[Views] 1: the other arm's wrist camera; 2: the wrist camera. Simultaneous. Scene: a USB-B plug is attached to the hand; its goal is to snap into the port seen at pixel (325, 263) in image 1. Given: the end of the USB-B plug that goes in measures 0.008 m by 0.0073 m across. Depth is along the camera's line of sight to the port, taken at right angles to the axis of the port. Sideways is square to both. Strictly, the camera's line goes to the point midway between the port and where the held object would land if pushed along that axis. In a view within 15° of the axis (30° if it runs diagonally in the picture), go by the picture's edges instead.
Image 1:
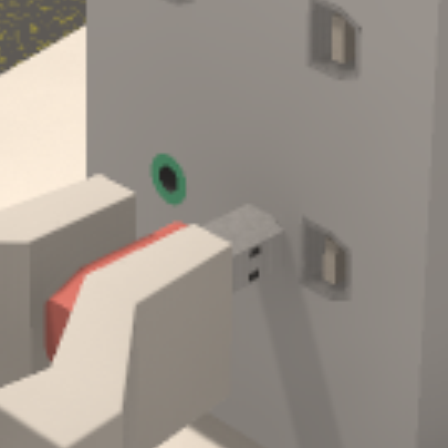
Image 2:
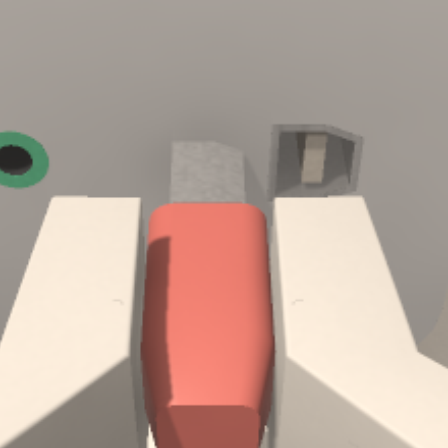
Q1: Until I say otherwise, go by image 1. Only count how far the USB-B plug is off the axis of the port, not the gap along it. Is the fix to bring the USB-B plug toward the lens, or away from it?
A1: Toward the lens, 9.2 mm.
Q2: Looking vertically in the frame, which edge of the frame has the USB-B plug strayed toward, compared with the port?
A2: The top edge
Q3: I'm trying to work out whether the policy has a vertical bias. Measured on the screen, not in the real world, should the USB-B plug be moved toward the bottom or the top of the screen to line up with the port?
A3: Bottom
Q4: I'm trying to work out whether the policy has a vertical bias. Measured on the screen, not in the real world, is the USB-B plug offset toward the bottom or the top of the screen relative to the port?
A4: Top
